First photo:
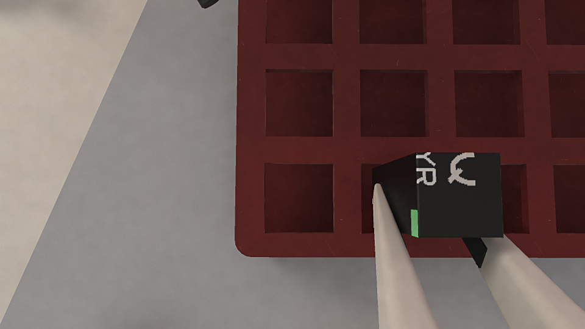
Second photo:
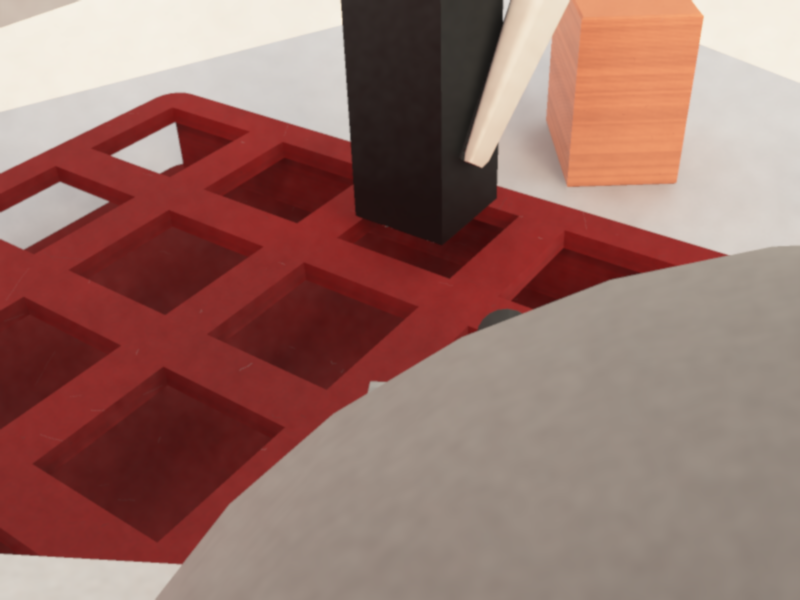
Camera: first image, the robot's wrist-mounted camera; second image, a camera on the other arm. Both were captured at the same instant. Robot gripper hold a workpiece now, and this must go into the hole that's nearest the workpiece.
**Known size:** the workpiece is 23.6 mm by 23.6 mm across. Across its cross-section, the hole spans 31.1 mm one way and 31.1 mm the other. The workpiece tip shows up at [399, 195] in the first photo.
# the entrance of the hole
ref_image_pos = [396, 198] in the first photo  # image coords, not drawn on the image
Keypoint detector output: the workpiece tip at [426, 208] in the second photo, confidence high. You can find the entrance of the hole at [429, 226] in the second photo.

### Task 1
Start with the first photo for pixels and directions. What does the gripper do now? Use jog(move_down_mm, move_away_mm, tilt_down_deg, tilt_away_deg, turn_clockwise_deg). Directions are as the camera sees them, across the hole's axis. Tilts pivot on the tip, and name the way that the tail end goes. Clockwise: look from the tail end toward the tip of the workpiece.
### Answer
jog(1.1, 0.1, 0, 0, 0)

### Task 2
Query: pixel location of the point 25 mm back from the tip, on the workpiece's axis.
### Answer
[418, 195]

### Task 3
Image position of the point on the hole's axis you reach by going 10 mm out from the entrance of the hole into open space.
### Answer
[402, 198]

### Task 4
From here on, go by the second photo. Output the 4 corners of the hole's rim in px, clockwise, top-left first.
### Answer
[336, 237], [411, 182], [519, 215], [449, 278]

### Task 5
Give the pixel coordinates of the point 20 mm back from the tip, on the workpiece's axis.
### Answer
[425, 130]

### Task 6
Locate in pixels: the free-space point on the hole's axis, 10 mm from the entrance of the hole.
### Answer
[428, 189]

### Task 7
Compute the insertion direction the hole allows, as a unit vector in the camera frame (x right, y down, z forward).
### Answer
[0.03, 0.80, 0.59]

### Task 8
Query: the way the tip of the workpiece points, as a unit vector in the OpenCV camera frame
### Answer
[0.03, 0.80, 0.60]

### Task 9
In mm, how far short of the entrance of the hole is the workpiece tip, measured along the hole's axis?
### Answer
5.6 mm

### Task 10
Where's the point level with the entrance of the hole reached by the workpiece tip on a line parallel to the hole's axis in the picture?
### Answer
[427, 228]

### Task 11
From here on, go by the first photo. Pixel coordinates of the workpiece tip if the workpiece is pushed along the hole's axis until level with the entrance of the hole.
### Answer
[396, 195]

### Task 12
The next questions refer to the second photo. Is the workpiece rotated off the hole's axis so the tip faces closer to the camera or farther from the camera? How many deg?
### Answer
0°
